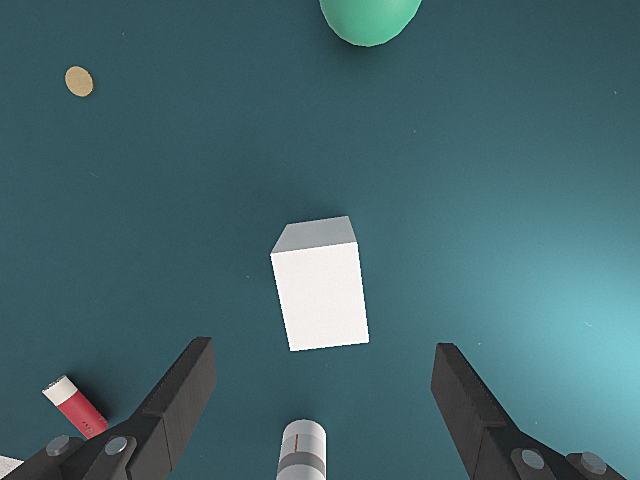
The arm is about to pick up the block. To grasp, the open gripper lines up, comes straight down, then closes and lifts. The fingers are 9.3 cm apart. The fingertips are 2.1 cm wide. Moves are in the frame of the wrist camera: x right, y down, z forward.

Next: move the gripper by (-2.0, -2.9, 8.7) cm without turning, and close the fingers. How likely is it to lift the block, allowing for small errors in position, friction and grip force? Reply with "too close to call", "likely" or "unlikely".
too close to call

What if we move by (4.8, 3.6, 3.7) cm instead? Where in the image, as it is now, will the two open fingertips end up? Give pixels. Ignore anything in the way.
(324, 397) and (493, 402)

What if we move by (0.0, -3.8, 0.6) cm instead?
(219, 271) and (427, 275)

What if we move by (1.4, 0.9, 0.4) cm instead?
(248, 378) and (460, 384)
